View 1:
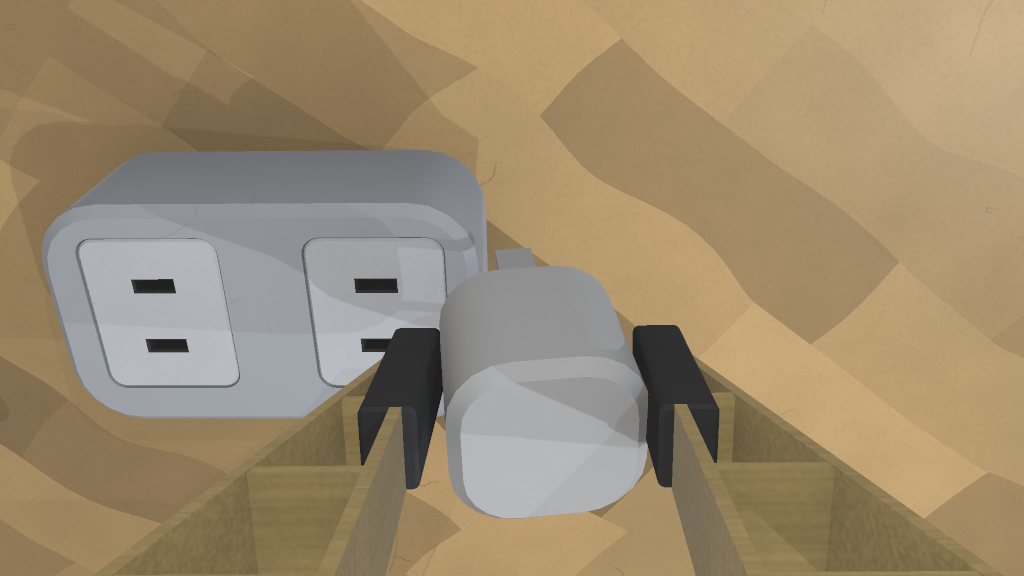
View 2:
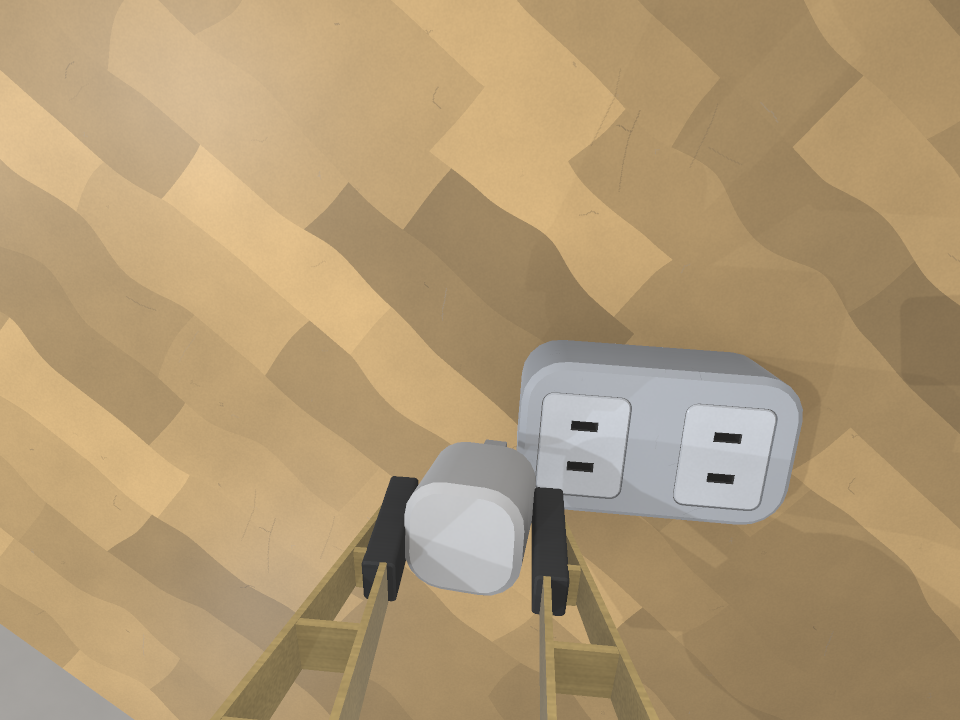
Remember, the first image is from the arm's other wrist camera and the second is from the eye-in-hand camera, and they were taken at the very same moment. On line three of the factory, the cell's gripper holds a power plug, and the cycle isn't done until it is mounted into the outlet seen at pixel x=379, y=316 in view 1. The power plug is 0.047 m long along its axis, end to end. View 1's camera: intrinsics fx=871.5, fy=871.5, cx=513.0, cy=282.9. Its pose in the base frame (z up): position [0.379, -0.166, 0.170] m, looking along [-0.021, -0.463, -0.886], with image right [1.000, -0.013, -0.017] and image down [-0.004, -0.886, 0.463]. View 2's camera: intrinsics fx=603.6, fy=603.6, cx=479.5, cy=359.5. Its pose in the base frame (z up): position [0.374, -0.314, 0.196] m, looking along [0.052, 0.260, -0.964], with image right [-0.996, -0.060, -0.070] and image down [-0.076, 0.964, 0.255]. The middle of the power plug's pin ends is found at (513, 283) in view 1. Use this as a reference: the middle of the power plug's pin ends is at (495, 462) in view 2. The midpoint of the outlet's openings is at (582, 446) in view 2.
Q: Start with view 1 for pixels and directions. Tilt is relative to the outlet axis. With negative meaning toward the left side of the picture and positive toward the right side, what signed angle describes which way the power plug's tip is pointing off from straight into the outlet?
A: -7°

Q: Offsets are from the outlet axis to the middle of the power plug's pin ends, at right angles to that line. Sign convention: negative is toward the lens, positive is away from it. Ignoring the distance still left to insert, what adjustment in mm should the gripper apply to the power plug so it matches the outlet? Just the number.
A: 11.9
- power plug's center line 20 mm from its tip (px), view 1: (526, 343)
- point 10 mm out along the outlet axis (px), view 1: (370, 344)
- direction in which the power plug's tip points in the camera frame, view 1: [-0.11, -0.48, 0.87]
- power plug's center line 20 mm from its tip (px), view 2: (482, 491)
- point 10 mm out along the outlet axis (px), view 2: (585, 461)
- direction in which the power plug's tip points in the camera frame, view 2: [0.19, -0.22, 0.96]
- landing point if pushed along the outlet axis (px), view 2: (495, 461)
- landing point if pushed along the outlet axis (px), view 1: (513, 281)
